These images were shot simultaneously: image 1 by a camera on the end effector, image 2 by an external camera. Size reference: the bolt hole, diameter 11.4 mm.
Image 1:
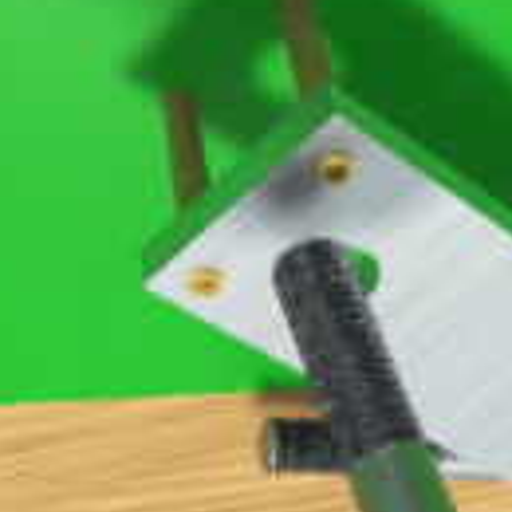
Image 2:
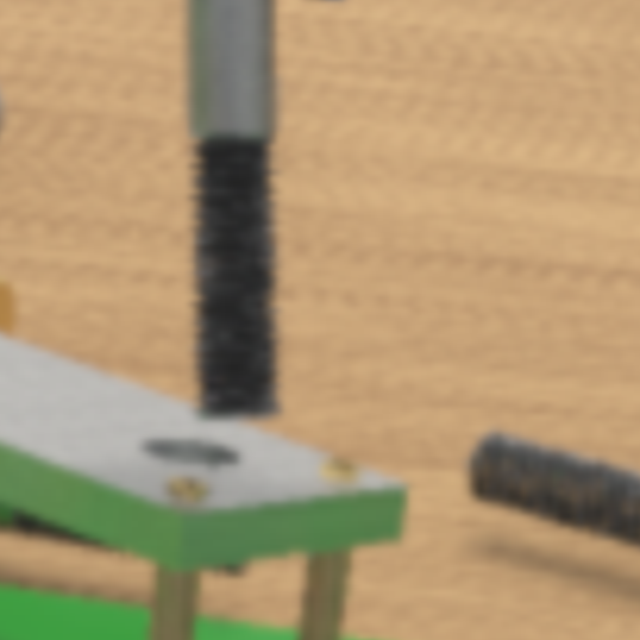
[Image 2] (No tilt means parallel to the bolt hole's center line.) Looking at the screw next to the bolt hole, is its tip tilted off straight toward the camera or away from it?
Its tip is tilted off toward the camera.
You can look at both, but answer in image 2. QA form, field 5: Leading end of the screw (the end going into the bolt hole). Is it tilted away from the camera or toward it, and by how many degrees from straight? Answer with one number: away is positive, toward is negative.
-6°
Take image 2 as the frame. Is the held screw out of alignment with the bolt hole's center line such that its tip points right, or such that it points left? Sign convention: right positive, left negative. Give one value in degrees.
8
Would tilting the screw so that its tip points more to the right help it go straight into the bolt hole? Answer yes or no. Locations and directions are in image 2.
no
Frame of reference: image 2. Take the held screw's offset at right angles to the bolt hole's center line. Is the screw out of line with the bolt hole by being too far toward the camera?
Yes
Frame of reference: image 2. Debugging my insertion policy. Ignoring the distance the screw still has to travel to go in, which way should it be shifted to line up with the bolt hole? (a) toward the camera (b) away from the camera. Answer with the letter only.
b
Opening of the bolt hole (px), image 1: (336,279)
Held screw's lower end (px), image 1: (309,263)
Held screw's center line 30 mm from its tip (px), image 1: (391,470)
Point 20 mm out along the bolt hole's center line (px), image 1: (366,398)
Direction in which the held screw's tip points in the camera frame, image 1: [-0.36, -0.71, 0.61]
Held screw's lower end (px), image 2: (237,415)
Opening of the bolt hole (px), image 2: (191,452)
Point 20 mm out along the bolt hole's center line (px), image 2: (212,271)
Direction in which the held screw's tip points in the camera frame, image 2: [0.02, 0.94, 0.33]
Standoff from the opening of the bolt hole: 7.1 mm
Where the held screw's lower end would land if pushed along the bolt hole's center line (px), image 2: (229,479)
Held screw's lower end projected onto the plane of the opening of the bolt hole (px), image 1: (300,223)
